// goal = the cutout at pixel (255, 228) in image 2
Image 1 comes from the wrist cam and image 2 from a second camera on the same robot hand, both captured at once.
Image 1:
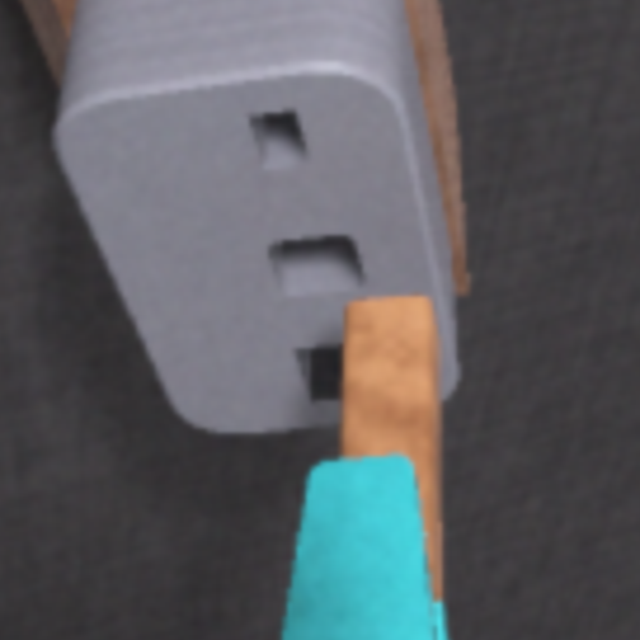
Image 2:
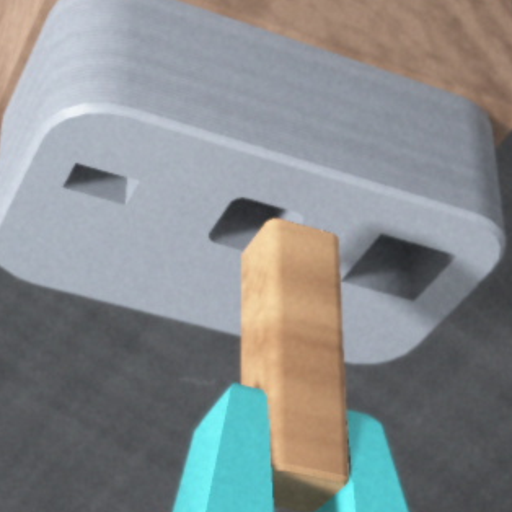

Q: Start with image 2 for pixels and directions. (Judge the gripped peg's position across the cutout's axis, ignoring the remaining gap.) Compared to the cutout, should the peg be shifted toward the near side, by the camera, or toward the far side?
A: Toward the far side, 6.5 mm.
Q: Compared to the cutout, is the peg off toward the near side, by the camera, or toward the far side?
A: Toward the near side, 6.5 mm.
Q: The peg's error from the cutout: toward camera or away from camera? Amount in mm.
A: Toward camera, 6.5 mm.
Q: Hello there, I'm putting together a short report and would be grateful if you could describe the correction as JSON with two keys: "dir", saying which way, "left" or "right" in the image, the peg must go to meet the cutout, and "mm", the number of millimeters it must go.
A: {"dir": "left", "mm": 3.8}
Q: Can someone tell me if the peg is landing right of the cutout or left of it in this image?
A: It's landing right of it.
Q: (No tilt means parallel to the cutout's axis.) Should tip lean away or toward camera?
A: away
